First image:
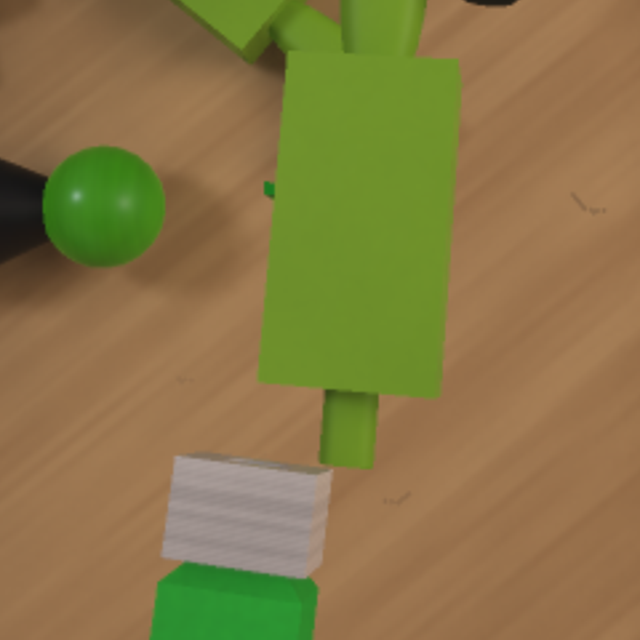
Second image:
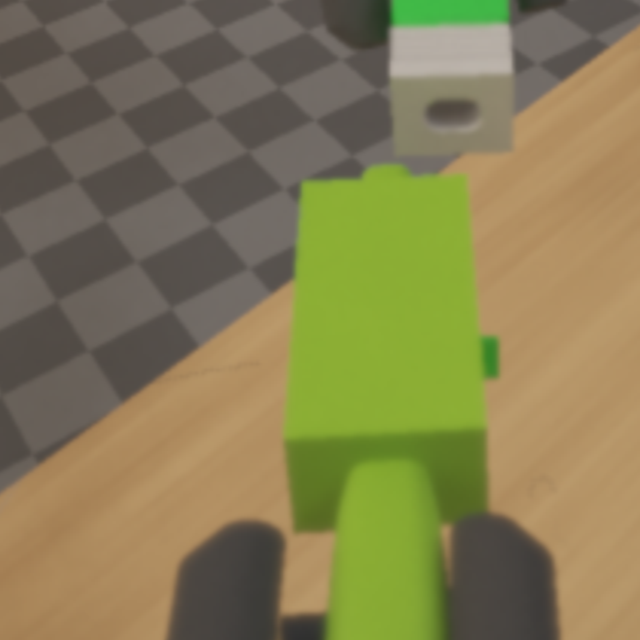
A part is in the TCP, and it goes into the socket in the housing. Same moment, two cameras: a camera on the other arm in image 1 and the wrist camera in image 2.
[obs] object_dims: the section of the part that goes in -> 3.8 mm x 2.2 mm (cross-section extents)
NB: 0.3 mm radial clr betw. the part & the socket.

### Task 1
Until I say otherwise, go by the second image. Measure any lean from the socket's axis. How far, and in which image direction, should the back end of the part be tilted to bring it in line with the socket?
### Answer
2° to the left
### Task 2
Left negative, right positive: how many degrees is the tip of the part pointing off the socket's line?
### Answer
-2°
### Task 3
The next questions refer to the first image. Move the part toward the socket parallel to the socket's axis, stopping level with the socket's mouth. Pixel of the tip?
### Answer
(345, 469)
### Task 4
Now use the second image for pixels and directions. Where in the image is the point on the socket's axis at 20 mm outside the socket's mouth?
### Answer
(456, 319)
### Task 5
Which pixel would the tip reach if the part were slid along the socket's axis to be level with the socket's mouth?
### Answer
(387, 174)
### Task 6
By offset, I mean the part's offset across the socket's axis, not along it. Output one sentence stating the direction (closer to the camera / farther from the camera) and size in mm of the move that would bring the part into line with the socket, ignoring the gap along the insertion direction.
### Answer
Move it 5.7 mm closer to the camera.
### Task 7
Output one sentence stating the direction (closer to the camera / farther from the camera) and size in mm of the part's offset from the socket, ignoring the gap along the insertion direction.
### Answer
The part is 5.7 mm farther from the camera.
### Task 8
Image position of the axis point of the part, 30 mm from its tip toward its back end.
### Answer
(388, 516)
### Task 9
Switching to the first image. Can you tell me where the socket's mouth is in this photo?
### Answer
(256, 462)
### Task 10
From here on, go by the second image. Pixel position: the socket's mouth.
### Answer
(452, 115)
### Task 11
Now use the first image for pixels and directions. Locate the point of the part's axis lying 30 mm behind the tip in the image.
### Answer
(380, 36)
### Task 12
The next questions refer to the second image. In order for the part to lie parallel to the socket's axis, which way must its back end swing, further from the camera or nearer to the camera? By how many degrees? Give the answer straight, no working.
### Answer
Further, 1°
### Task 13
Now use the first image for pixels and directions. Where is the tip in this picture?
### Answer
(345, 465)
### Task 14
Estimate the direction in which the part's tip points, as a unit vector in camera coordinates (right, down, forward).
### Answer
[-0.09, 0.98, -0.17]
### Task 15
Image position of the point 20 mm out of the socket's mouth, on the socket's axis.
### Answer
(295, 157)
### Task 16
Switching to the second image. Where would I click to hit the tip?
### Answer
(387, 176)
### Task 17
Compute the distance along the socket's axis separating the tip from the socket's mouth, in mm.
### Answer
0.2 mm
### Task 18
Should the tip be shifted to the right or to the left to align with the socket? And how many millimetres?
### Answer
Right, 4.8 mm
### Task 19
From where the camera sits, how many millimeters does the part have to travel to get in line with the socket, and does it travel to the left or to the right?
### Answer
4.8 mm, to the right
